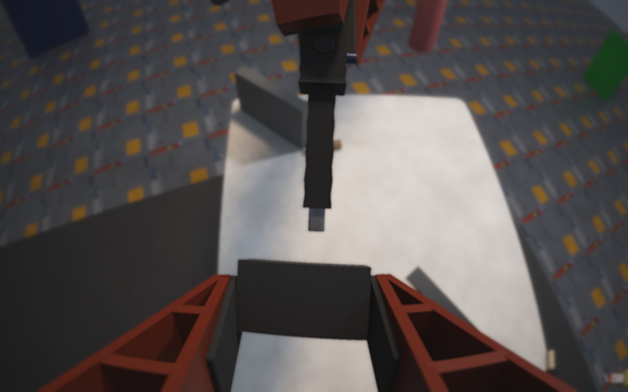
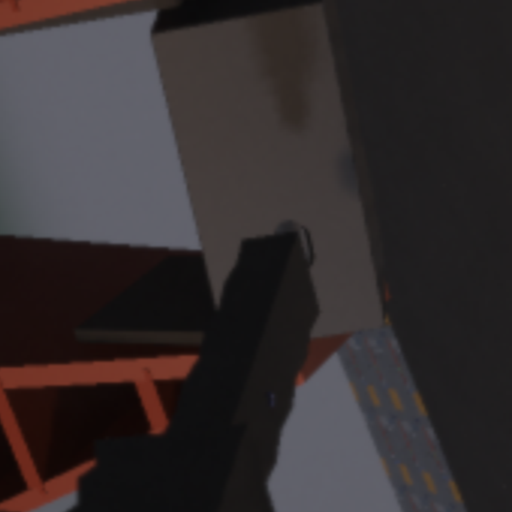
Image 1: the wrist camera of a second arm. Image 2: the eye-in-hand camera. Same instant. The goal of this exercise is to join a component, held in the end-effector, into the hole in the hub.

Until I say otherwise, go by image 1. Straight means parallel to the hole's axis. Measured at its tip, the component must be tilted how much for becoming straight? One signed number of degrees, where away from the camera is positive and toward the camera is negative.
-7°

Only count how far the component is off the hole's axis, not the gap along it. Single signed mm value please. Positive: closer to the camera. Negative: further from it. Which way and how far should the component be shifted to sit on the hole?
1.0

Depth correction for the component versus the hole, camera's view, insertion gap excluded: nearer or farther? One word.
nearer

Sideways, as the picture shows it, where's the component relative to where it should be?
Too far left
